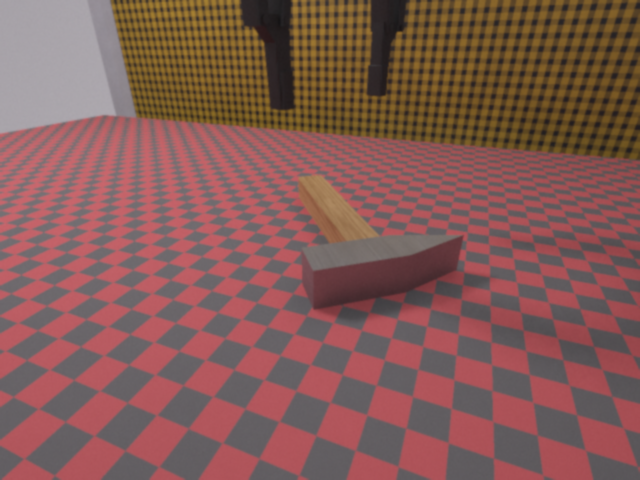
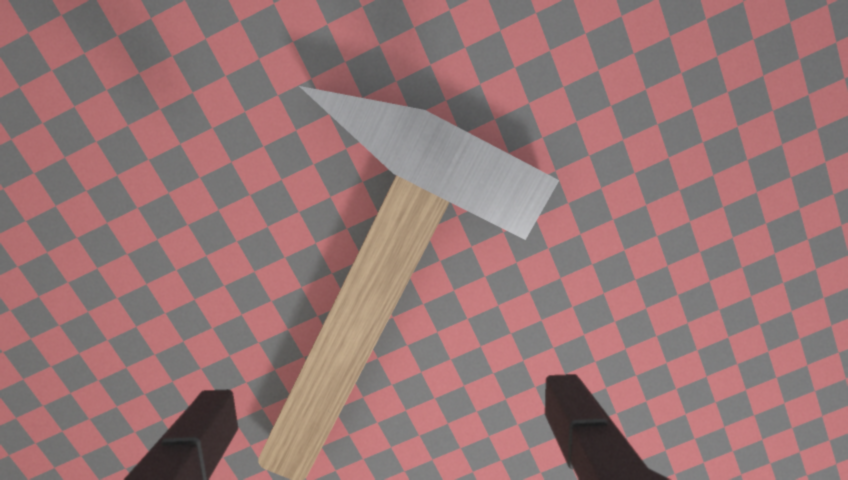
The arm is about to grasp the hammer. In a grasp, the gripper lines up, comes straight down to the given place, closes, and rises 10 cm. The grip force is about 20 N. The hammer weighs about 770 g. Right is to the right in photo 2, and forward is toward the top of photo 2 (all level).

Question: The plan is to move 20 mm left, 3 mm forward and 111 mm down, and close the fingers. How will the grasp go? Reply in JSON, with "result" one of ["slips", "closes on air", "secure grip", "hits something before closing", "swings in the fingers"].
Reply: {"result": "swings in the fingers"}

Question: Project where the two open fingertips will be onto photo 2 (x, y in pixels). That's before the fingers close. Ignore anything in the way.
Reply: [275, 279] and [448, 271]

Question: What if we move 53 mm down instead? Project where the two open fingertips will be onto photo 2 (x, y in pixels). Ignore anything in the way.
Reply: [285, 331] and [508, 322]

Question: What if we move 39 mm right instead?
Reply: [370, 408] and [675, 394]

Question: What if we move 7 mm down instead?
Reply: [245, 395] and [538, 382]

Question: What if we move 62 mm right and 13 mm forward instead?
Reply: [449, 365] and [759, 352]
